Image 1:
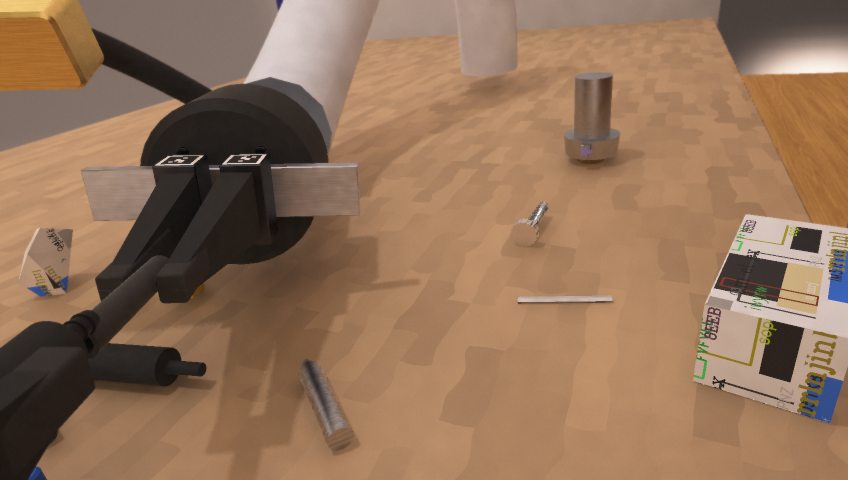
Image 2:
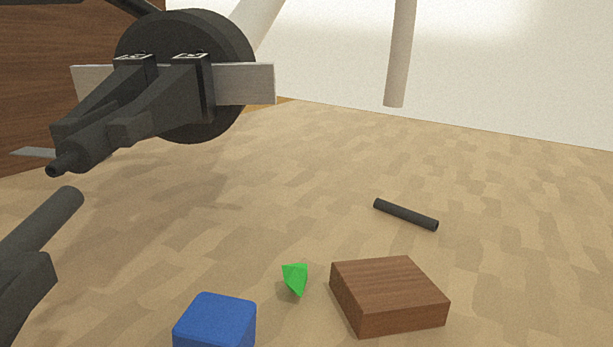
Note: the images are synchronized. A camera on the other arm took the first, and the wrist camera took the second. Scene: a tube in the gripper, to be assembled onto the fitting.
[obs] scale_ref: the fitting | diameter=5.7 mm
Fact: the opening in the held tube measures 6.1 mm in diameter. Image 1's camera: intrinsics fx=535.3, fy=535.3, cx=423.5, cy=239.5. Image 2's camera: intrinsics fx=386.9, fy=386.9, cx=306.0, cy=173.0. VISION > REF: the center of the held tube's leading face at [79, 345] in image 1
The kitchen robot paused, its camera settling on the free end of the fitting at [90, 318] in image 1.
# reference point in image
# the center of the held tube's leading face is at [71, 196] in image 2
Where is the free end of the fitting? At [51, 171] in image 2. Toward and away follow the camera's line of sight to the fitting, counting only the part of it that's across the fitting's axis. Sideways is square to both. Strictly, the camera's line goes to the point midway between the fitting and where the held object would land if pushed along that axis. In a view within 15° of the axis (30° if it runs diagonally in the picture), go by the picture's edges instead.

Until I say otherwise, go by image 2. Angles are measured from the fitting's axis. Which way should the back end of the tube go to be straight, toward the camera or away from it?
Away from the camera, by 2°.
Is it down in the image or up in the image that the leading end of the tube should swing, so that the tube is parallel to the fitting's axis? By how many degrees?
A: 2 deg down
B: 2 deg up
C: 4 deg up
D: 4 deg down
D
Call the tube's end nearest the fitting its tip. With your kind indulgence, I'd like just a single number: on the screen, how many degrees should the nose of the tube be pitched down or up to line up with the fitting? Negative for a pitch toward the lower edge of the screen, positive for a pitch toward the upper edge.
-4°
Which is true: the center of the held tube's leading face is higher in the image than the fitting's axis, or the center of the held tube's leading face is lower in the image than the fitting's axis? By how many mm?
lower, 9.8 mm
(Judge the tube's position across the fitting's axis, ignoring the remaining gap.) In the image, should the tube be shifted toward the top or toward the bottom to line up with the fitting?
Toward the top
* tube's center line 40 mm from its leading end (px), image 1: [150, 277]
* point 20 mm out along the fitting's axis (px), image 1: [134, 279]
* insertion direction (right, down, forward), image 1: [0.00, 0.37, -0.93]
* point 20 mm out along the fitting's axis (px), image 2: [5, 201]
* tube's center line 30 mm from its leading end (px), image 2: [11, 255]
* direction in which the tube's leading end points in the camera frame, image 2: [-0.02, -0.46, 0.89]
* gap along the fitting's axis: 1.7 mm
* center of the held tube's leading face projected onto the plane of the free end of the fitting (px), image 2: [74, 193]
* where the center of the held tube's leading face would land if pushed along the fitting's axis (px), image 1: [75, 349]
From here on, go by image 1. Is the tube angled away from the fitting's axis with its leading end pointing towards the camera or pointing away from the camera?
towards
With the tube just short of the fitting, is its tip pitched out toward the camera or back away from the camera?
Out toward the camera
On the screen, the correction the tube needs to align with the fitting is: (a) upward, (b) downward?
(a) upward
